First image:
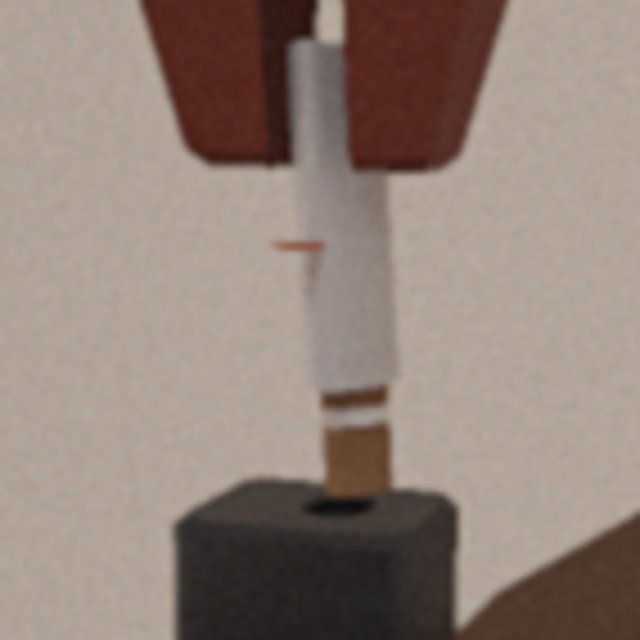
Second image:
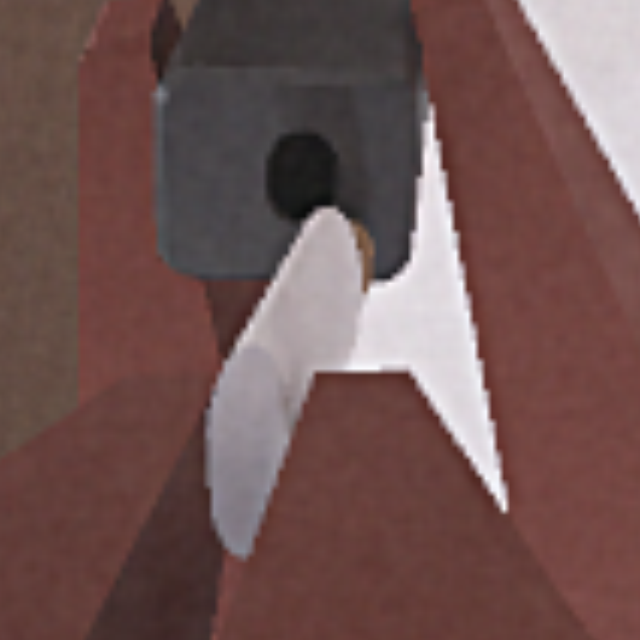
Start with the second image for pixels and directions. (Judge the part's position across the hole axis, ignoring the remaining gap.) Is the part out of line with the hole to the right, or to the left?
right

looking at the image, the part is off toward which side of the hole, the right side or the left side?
the right side

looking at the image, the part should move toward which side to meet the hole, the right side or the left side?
the left side

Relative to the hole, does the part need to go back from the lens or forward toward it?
Forward toward the lens, 4 mm.

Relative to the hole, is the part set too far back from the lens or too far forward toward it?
Too far back from the lens, 4 mm.

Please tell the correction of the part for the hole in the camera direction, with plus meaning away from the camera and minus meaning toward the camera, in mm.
-4 mm

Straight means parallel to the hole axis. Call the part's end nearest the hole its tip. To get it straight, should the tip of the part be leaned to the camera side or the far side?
Lean it 3° to the camera side.

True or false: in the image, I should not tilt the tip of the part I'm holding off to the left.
False
